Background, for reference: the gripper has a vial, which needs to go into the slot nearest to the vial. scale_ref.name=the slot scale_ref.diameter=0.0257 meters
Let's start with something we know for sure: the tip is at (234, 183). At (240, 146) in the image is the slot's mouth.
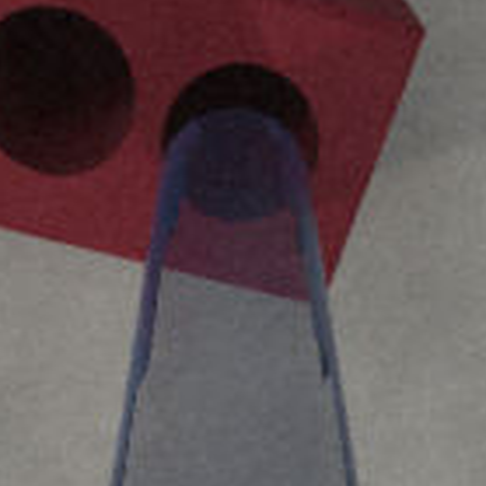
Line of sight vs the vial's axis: 20°
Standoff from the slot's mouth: 9 mm
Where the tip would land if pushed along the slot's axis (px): (232, 162)
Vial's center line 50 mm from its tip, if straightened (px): (249, 345)
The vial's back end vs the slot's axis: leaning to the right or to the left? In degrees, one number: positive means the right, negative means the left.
-2
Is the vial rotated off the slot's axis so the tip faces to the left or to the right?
Right
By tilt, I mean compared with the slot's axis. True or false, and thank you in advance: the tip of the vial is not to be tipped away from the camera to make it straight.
True
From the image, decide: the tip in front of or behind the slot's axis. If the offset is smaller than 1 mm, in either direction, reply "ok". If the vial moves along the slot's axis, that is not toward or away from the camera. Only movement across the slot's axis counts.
Behind
